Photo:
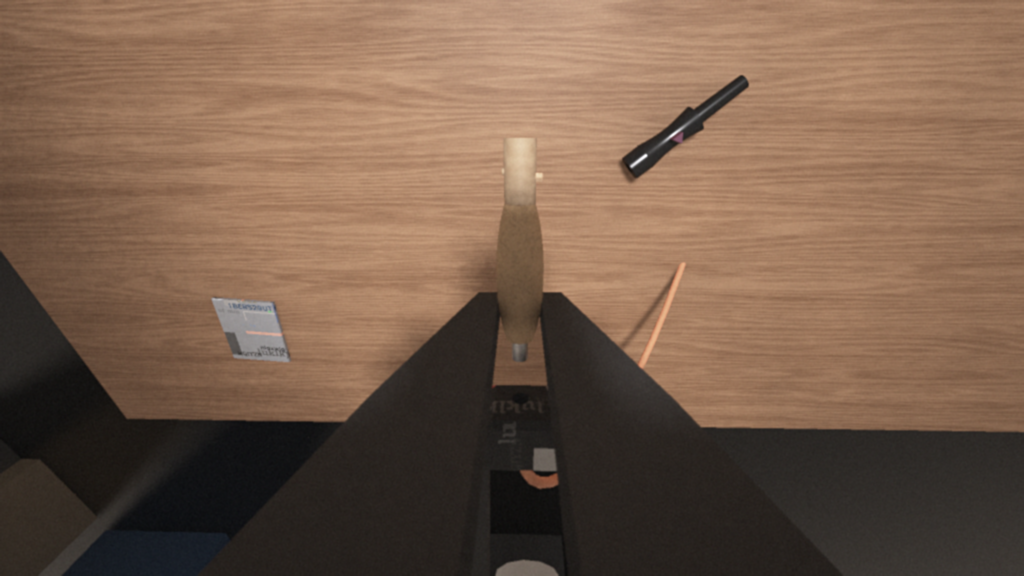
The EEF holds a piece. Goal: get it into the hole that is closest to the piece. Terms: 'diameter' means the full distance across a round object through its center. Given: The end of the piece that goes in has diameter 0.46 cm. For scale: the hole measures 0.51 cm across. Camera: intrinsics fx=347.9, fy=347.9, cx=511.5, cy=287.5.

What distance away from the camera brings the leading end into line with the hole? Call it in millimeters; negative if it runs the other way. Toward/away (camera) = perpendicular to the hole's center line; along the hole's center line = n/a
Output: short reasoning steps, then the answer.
Leading end at (519, 357), hole at (520, 398)
Gap along the axis ≈ 11.8 mm
Pushed straight in, it lands at (519, 391)
Its miss has a component of 6.7 px further from the camera
Scale that way ≈ 2.23 px/mm
Offset = 6.7 / 2.23 = 3.0 mm
Answer: -3.0
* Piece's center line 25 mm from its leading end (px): (519, 275)
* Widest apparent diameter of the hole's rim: 17 px
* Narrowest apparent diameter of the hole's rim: 12 px
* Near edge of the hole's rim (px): (520, 404)
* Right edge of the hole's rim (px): (529, 398)
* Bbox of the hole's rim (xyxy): [511, 392, 529, 404]
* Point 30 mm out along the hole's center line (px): (520, 303)
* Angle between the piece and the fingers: 90°
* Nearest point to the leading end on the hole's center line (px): (520, 363)
